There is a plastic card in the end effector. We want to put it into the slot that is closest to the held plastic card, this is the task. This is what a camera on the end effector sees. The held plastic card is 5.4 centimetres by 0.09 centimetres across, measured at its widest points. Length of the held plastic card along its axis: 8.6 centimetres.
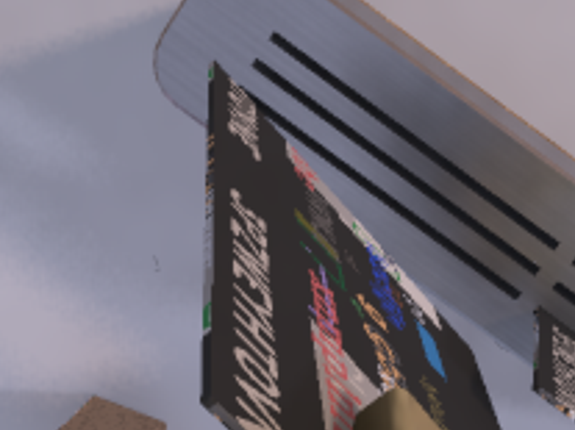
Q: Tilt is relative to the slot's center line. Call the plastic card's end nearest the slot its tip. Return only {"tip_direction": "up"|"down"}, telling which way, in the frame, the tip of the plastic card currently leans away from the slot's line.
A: {"tip_direction": "up"}
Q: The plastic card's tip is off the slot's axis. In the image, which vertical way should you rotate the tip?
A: Down
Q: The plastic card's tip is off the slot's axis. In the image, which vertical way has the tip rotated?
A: Up
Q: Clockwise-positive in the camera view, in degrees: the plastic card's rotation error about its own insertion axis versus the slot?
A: 16°
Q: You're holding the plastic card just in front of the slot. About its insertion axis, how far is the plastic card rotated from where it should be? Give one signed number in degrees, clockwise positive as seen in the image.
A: +16°
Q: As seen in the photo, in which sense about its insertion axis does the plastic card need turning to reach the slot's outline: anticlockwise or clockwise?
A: anticlockwise
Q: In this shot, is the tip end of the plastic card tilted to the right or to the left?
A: It's tilted to the left.
